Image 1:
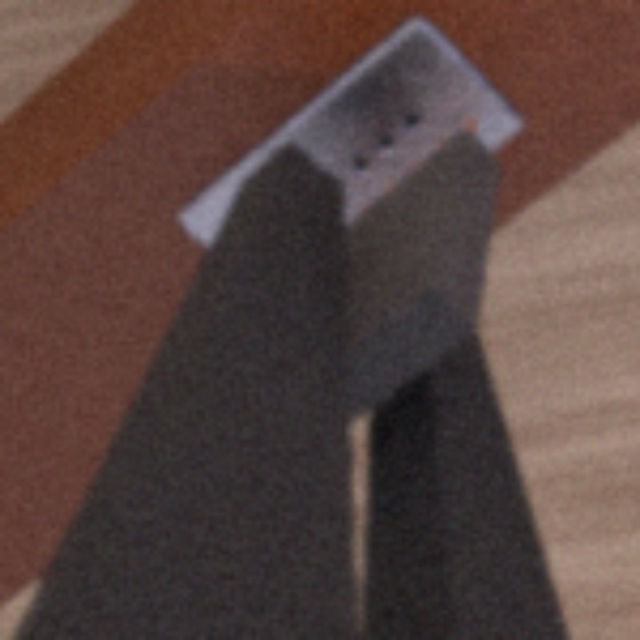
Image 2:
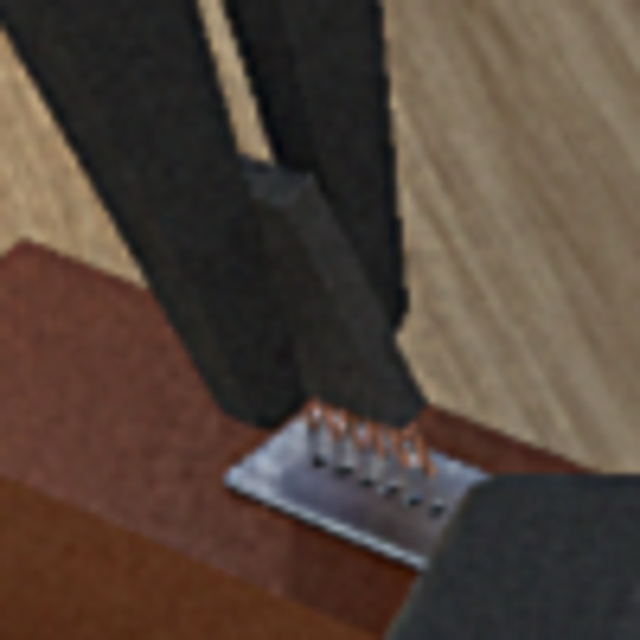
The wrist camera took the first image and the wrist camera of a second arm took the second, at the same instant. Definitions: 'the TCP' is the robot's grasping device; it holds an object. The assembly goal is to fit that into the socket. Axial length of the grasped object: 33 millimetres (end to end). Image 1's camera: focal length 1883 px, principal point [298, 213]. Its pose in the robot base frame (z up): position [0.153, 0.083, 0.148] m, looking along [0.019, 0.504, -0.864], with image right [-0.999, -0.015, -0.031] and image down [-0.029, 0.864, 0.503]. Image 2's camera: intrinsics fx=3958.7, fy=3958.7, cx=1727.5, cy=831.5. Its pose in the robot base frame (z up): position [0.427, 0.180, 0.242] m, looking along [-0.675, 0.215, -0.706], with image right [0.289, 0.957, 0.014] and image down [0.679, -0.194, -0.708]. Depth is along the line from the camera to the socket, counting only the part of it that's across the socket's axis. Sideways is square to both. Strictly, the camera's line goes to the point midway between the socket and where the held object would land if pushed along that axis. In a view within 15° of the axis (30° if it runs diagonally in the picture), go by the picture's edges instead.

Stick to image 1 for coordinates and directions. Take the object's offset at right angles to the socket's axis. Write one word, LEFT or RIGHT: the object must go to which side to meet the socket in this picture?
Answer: LEFT
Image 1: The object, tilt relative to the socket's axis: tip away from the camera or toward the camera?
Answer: Away
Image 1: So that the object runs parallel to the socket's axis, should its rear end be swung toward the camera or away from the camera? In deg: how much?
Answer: 8 deg away
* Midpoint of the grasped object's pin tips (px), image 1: [405, 178]
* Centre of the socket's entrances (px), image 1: [347, 175]
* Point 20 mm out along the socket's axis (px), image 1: [344, 329]
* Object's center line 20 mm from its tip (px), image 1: [375, 292]
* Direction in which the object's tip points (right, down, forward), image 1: [0.15, -0.37, 0.92]
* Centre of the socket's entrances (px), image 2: [378, 484]
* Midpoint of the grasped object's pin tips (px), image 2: [372, 450]
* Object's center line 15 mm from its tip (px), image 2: [306, 327]
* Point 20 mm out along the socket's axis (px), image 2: [321, 291]
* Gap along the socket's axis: 0.3 mm
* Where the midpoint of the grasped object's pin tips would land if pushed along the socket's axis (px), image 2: [373, 453]
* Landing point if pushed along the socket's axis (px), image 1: [405, 175]
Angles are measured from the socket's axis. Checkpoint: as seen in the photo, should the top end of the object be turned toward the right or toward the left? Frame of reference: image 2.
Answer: right
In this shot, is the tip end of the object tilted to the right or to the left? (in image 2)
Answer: It's tilted to the right.
